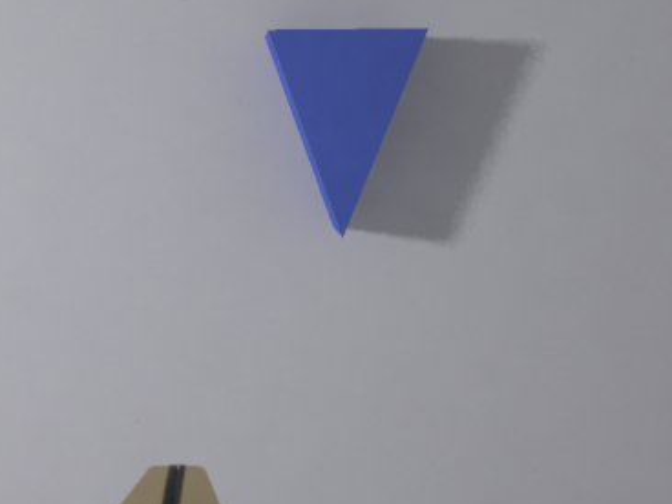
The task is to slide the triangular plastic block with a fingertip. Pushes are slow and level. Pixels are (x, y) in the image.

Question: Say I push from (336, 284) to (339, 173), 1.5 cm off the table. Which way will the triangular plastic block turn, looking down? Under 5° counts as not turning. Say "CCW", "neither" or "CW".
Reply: neither
